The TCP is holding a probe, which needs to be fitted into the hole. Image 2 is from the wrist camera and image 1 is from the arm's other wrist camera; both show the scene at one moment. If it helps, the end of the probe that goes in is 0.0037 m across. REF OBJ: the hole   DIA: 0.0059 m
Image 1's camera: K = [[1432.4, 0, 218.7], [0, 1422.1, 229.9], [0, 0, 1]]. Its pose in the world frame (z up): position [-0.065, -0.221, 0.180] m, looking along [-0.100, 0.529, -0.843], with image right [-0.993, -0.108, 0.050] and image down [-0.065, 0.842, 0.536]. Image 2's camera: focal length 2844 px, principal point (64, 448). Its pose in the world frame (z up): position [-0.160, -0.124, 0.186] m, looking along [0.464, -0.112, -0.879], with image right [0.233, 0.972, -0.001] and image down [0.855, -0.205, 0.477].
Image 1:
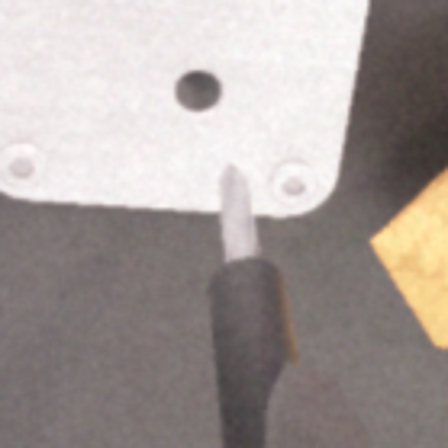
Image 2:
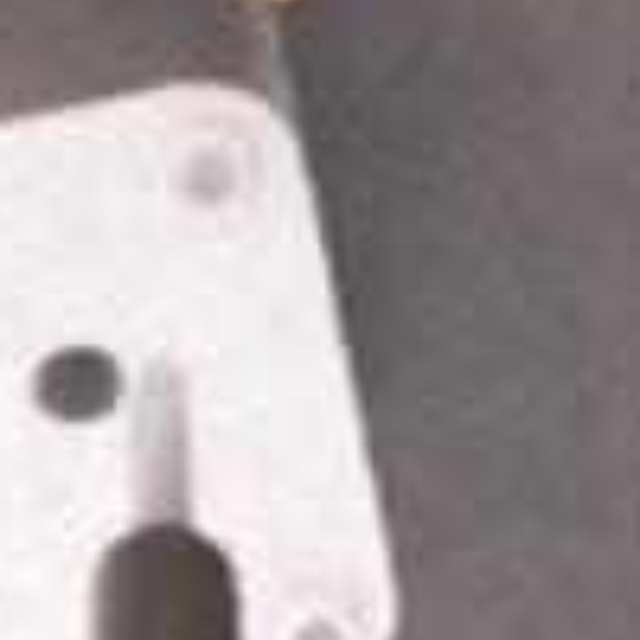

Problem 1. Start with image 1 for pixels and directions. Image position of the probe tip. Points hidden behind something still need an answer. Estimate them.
(230, 160)

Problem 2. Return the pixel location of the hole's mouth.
(197, 93)

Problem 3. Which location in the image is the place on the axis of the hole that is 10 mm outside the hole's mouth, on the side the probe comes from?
(201, 132)

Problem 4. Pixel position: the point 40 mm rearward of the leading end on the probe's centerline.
(256, 359)

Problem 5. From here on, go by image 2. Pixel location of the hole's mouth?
(80, 388)

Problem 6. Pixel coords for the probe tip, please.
(158, 351)

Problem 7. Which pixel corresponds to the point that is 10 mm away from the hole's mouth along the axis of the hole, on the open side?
(81, 464)

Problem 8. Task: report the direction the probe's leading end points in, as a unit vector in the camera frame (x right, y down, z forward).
[0.02, -0.48, 0.88]

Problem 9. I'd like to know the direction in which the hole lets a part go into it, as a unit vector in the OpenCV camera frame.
[0.00, -0.48, 0.88]

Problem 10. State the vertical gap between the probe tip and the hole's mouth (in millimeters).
5.7 mm

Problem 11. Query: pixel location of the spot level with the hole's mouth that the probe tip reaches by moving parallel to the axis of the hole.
(156, 310)

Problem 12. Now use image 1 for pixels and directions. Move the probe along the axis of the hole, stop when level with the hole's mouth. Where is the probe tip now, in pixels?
(227, 138)

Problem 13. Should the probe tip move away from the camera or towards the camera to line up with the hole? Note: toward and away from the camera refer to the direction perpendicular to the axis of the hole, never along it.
towards

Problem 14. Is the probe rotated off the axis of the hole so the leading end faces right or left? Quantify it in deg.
0°

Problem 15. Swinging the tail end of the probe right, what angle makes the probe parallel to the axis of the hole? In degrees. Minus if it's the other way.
0

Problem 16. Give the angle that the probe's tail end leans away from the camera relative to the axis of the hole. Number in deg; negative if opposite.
-1

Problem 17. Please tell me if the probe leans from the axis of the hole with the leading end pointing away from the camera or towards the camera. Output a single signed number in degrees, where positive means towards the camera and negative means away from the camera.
-1
